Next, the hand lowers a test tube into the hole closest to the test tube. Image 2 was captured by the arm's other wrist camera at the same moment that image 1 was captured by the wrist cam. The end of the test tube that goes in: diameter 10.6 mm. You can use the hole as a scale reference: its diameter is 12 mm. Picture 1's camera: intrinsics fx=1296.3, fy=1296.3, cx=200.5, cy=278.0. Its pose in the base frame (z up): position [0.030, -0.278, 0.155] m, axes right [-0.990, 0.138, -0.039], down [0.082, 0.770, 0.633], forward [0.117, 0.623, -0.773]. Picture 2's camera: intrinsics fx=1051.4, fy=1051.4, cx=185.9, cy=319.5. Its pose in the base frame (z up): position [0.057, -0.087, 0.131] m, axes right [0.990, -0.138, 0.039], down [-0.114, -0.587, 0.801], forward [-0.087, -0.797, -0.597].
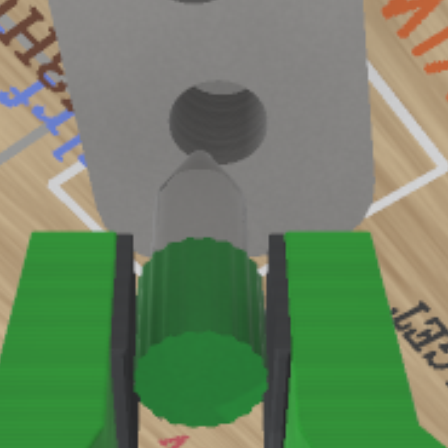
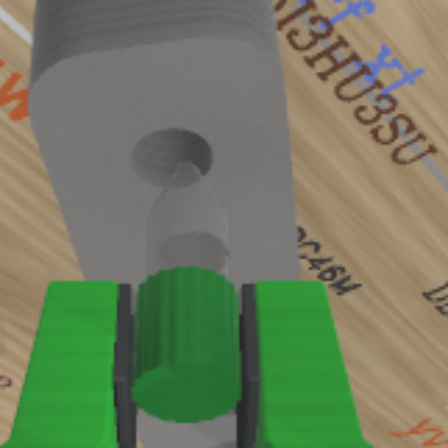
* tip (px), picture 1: (199, 159)
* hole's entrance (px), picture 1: (218, 123)
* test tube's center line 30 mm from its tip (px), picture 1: (200, 327)
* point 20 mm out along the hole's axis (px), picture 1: (212, 222)
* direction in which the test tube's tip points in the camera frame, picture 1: [0.00, -0.64, 0.77]
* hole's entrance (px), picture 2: (172, 159)
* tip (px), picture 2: (187, 168)
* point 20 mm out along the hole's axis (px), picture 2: (176, 265)
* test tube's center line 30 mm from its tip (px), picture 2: (186, 341)
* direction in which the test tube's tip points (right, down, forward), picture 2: [0.00, -0.80, 0.61]
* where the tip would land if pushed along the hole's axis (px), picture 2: (186, 146)
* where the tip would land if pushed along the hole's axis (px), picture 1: (201, 139)
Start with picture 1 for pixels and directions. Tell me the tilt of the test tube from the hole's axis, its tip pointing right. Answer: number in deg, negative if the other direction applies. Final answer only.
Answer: -2
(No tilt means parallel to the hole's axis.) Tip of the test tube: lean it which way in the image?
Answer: Right
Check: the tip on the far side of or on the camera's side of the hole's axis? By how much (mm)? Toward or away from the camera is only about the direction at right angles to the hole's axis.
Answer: far side, 2.5 mm
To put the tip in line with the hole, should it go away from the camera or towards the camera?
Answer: towards
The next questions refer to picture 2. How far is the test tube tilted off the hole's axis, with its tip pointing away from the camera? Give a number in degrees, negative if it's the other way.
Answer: 1
